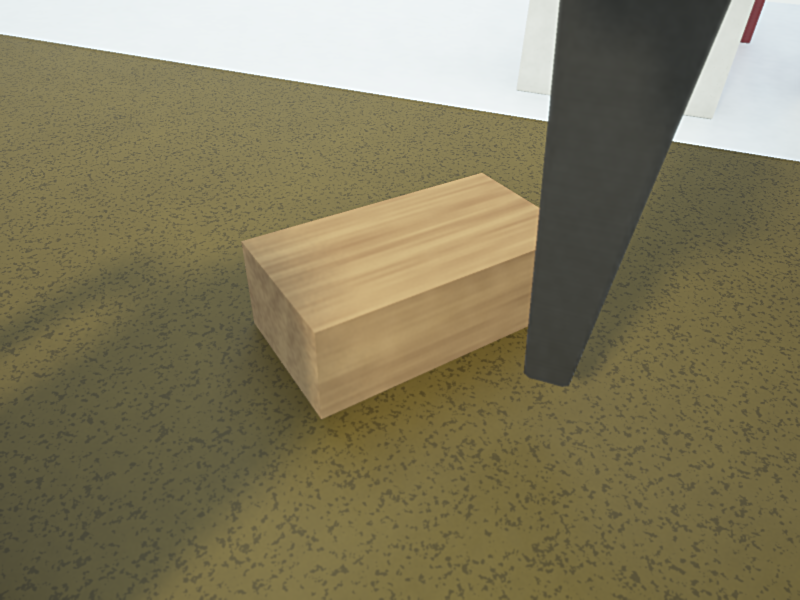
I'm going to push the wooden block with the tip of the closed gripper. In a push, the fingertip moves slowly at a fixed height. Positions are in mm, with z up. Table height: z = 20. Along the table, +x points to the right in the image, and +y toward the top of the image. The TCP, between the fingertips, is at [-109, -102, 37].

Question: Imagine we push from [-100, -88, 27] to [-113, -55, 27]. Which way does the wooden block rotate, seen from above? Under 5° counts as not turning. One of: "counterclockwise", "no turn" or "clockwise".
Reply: counterclockwise
